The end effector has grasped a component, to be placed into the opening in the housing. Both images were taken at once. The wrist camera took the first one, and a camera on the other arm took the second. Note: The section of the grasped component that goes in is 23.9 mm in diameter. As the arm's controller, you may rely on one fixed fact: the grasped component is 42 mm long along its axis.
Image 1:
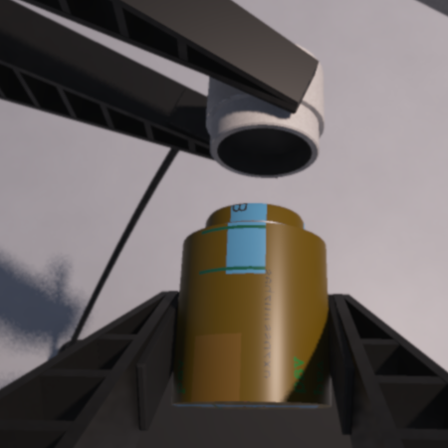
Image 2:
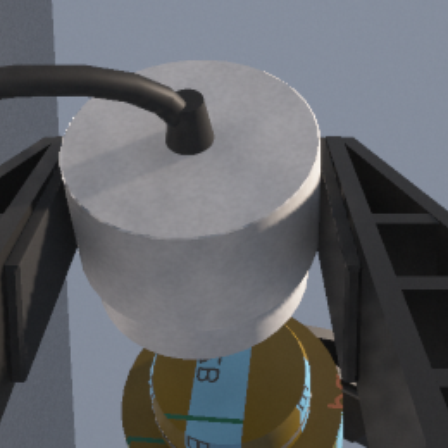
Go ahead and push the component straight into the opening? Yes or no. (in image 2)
No. Shift the component 2 mm to the left and 2 mm away from the viewer. Then guide it straight in.
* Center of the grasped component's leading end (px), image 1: (255, 222)
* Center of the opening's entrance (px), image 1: (264, 153)
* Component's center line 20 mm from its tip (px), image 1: (253, 303)
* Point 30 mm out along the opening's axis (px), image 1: (261, 263)
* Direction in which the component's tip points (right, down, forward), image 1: [0.01, -0.93, 0.37]
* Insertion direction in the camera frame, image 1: [0.02, -0.93, 0.36]
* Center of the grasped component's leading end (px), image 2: (229, 369)
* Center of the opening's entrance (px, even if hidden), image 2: (203, 268)
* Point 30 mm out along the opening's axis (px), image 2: (216, 395)
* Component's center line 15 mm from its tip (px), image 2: (234, 425)
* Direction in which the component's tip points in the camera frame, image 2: [-0.06, -0.82, -0.57]
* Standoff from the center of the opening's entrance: 20 mm
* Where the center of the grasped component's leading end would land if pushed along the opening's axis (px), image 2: (221, 279)
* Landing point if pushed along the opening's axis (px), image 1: (257, 148)
